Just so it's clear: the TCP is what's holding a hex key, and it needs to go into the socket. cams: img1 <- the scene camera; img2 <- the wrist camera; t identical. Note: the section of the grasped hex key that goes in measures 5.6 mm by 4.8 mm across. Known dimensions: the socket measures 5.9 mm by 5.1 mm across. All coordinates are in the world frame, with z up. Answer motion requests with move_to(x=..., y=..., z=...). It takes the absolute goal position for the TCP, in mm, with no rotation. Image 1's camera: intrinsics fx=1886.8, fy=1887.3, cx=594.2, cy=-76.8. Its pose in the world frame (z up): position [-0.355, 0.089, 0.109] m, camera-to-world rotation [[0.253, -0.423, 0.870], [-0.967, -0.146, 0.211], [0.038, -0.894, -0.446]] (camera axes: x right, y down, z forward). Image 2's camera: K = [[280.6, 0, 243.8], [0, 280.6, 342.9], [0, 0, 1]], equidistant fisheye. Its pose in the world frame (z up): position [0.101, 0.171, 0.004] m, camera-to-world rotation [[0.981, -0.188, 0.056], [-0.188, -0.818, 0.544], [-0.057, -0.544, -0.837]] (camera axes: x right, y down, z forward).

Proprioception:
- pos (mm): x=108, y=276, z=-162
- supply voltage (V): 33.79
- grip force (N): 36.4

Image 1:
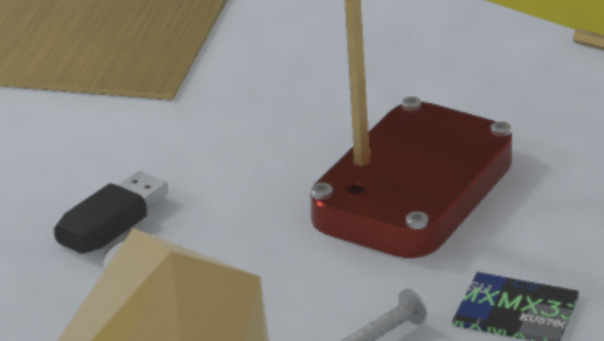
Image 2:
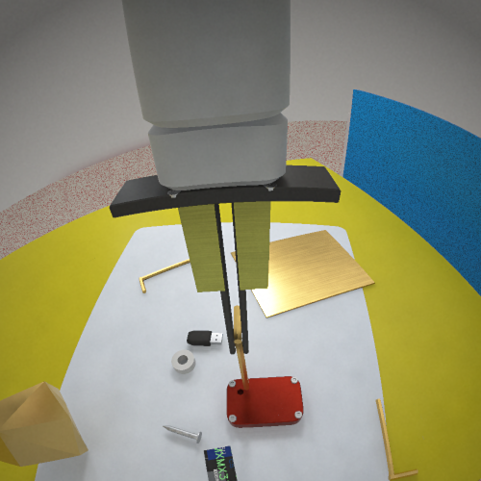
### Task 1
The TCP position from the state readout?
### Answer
x=108, y=276, z=-162
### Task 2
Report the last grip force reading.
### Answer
36.4 N
